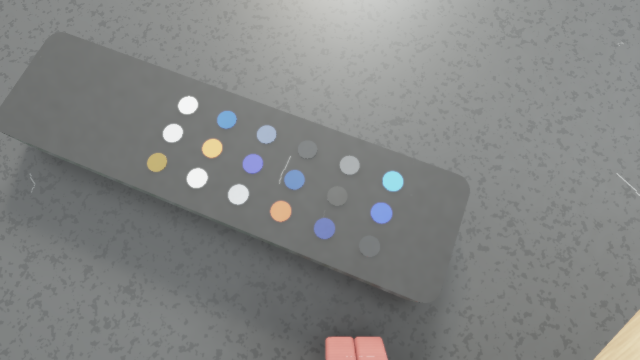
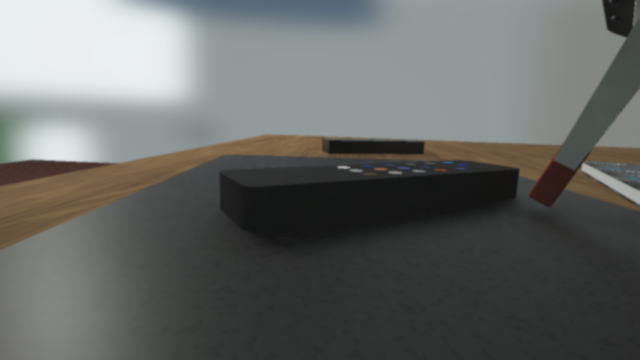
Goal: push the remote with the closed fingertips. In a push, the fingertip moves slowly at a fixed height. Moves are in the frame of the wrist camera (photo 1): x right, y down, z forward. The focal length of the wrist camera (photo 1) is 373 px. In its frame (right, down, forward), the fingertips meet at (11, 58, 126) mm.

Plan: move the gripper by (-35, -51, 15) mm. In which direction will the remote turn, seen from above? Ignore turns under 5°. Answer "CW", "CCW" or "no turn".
CCW

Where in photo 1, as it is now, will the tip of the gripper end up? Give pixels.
(256, 198)

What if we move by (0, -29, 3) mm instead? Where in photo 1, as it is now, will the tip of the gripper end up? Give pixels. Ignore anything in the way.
(353, 263)

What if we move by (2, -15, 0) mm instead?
(359, 309)
